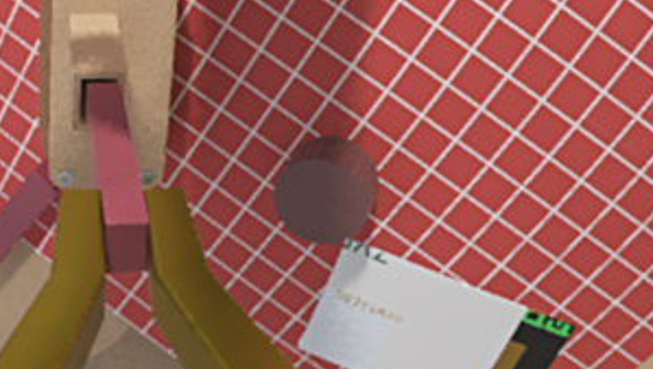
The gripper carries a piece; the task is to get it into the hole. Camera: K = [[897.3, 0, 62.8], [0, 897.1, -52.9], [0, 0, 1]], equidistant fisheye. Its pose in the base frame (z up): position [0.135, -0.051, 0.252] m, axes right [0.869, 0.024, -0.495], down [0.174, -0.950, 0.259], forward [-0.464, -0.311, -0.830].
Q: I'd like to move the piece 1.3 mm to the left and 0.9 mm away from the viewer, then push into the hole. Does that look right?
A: Yes. It's already straight, so go ahead.

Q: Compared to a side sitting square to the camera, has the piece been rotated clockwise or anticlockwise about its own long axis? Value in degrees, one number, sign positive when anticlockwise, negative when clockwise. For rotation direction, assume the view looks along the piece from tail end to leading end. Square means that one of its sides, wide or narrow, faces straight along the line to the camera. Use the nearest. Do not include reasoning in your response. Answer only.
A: -9

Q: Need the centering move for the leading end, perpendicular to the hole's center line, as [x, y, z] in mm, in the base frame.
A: [-1.0, -1.0, 0.6]

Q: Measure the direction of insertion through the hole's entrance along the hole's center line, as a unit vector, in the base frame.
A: [-0.50, 0.00, -0.86]

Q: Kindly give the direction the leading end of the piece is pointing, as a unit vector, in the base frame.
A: [-0.52, -0.02, -0.85]
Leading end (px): (102, 104)
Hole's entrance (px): (97, 102)
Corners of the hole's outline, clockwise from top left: (81, 79), (116, 79), (113, 124), (79, 123)
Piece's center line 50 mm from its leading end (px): (120, 211)
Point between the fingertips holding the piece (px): (121, 212)
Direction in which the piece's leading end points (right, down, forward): [-0.03, -0.29, 0.96]
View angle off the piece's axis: 27°
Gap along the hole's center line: 3.0 mm
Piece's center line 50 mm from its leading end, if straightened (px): (114, 215)
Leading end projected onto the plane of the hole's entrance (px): (102, 98)
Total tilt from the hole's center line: 2°
